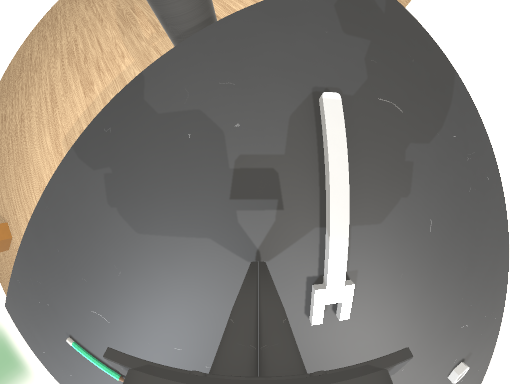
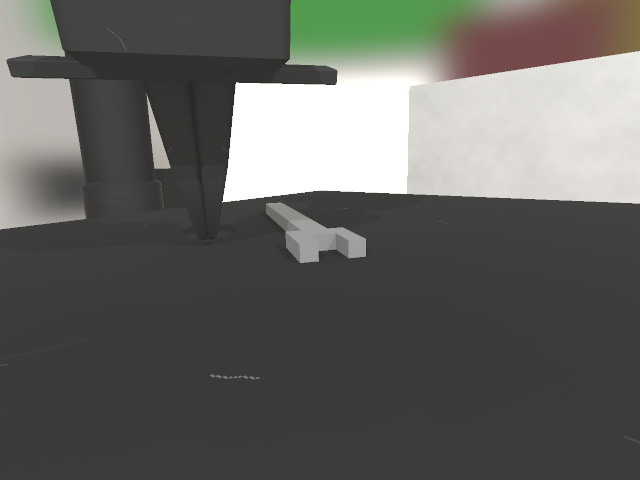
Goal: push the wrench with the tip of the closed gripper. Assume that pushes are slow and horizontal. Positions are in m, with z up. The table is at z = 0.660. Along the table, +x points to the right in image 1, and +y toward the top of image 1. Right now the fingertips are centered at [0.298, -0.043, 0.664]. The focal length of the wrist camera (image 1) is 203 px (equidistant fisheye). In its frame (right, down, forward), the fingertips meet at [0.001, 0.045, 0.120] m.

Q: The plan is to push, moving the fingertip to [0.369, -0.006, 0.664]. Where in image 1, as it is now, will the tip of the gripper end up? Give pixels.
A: [367, 204]

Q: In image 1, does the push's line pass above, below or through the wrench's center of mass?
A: Through it

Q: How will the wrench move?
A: It slides along with almost no turn.
